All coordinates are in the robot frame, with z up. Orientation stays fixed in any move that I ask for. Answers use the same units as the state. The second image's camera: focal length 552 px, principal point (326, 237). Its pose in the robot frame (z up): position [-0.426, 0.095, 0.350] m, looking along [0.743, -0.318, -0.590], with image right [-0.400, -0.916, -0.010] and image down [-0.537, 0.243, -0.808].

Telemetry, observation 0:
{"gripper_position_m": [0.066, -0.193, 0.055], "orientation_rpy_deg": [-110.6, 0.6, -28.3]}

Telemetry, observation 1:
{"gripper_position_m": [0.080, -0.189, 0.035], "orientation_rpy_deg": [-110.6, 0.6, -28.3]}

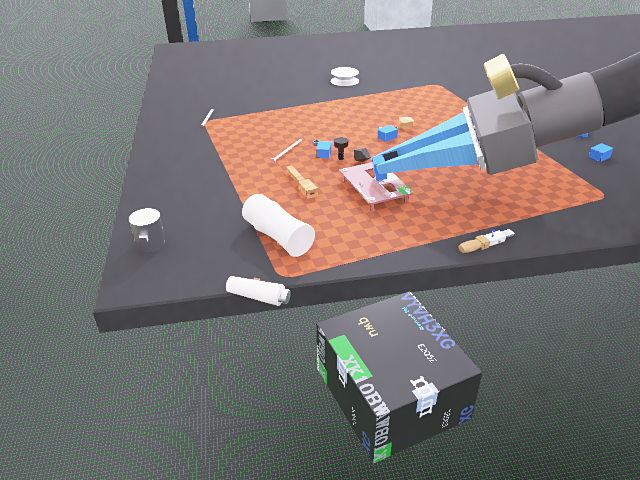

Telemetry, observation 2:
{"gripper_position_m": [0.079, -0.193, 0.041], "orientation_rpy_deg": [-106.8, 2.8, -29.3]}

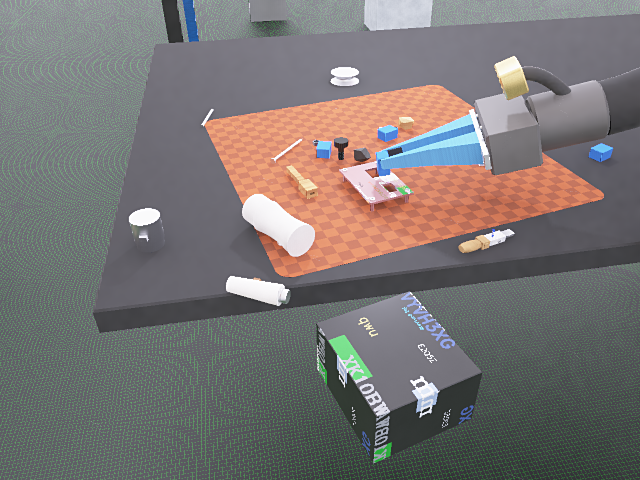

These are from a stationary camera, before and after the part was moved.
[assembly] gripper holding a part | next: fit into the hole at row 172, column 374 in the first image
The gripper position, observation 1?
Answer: [0.080, -0.189, 0.035]
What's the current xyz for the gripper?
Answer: [0.079, -0.193, 0.041]
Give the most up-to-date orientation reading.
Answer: [-106.8, 2.8, -29.3]
